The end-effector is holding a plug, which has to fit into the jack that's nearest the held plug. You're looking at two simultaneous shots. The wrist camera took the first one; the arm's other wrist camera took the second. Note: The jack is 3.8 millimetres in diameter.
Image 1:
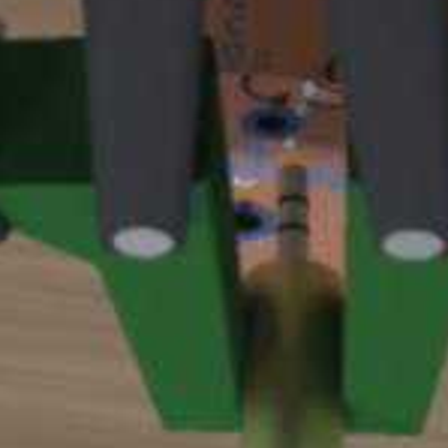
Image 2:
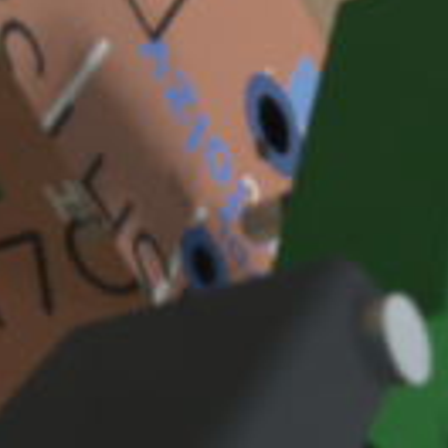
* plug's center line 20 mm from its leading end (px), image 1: (292, 332)
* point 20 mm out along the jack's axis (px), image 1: (267, 280)
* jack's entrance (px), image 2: (203, 265)
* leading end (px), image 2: (247, 226)
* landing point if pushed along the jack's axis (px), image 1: (293, 124)
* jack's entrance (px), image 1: (271, 123)
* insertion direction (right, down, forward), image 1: [0.03, -0.97, 0.24]
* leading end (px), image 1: (292, 168)
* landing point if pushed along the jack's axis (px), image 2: (188, 244)
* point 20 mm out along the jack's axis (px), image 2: (413, 202)
